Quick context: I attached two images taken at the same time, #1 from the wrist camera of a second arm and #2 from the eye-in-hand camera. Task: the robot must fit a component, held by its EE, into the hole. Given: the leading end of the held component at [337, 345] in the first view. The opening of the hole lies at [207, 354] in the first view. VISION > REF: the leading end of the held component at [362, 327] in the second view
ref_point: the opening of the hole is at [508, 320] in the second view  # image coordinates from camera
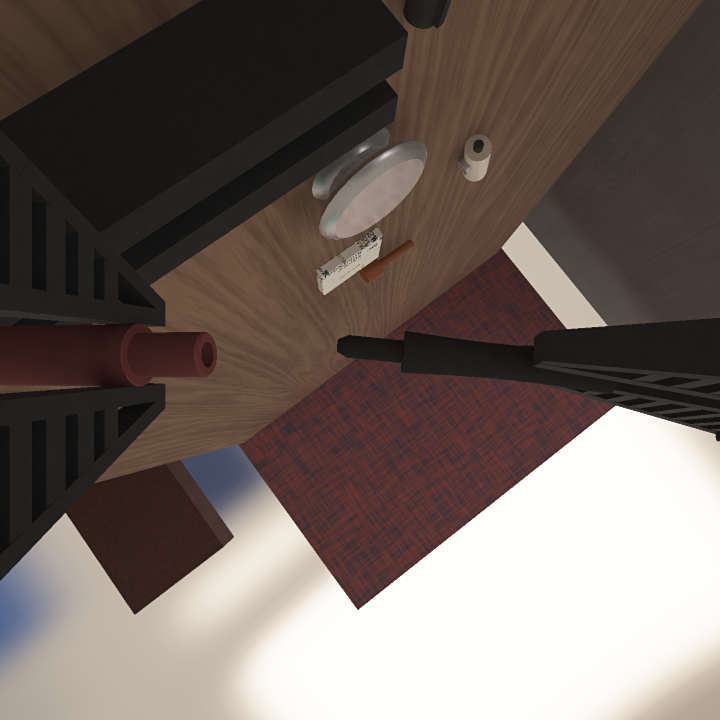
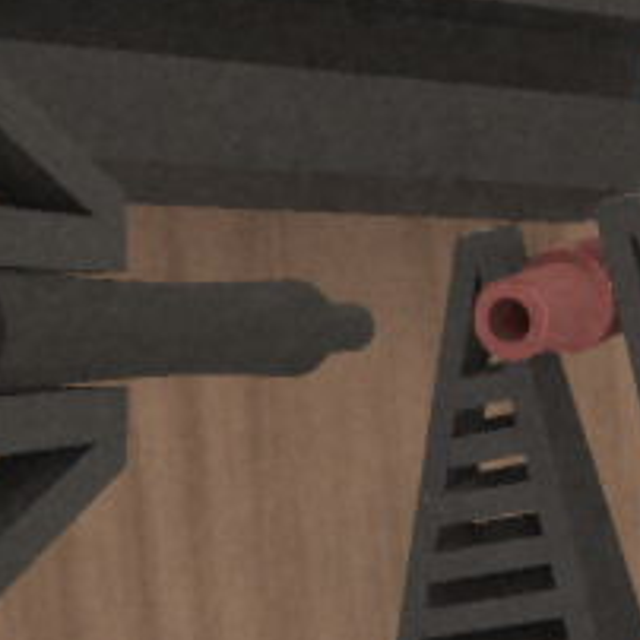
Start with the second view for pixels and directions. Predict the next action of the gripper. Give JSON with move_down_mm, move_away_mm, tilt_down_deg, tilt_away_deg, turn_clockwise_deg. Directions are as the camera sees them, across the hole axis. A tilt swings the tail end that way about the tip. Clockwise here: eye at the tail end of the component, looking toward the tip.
{"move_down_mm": 3.4, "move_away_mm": -1.1, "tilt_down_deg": 8, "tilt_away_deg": 7, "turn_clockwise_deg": 0}
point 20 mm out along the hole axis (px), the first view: [325, 353]
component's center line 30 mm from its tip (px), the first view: [518, 363]
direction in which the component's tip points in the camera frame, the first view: [-0.99, -0.10, 0.01]
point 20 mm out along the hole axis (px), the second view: [396, 361]
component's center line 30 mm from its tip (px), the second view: [126, 329]
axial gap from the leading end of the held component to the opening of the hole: 21.2 mm
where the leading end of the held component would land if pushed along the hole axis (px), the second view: [486, 289]
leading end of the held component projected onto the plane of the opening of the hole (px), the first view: [216, 346]
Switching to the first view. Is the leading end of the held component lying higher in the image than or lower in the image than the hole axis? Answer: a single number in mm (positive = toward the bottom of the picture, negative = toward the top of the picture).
-1.4
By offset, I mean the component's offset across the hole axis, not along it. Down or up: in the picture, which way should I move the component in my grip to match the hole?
down
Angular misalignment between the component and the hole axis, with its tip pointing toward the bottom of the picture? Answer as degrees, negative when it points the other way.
-6
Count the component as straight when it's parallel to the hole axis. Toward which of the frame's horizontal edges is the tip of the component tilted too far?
Toward the top edge
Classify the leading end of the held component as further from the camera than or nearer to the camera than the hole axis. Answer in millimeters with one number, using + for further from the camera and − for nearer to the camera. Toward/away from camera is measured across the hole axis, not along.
3.3
